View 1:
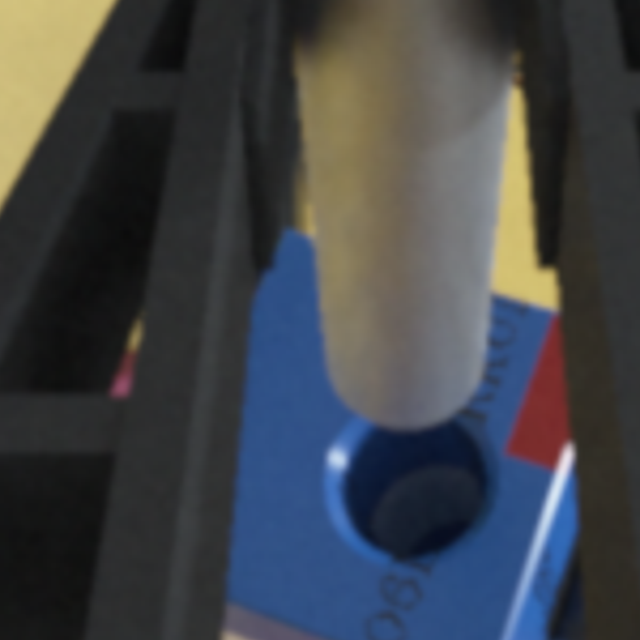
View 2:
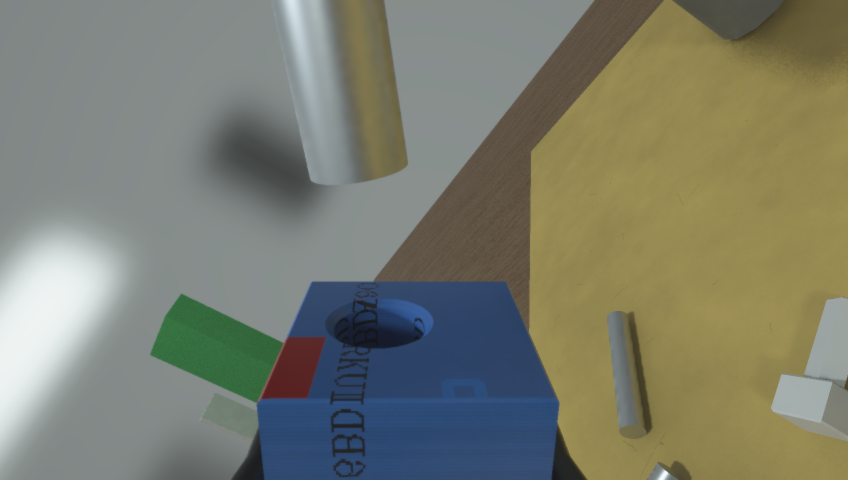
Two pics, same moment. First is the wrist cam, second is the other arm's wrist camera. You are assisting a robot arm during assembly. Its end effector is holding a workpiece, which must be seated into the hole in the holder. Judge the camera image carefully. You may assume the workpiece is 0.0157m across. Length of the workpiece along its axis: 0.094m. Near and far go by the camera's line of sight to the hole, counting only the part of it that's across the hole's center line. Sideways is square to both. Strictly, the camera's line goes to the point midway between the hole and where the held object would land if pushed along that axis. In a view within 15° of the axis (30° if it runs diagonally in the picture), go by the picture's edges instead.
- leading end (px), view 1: (405, 351)
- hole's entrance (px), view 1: (411, 477)
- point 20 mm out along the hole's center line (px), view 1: (381, 412)
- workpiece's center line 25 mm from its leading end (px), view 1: (405, 235)
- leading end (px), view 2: (359, 169)
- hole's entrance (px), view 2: (379, 321)
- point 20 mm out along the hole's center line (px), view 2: (377, 216)
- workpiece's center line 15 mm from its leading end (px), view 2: (341, 72)
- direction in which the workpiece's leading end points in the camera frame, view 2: [0.13, 0.92, 0.37]
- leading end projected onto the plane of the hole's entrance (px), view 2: (363, 331)
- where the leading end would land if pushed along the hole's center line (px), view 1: (445, 452)
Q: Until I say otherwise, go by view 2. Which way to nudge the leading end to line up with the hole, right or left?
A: right
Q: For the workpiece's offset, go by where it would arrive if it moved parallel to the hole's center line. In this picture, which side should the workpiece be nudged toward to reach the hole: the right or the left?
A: It should be nudged toward the right.
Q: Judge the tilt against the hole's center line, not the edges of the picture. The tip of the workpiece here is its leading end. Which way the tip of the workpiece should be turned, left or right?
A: It should be turned to the left.
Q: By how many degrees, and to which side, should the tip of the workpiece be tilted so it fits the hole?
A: 9° to the left
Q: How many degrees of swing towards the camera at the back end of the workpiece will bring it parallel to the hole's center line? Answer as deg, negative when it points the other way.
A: -3
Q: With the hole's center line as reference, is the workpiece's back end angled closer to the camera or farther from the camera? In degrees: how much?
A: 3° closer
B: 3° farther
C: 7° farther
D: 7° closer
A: A
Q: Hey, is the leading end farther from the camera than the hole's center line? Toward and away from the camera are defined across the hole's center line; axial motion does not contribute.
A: no
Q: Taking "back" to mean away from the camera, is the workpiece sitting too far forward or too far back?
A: too far forward
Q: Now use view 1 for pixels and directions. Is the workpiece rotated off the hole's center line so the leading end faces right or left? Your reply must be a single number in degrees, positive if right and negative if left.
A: -8
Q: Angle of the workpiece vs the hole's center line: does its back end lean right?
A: yes
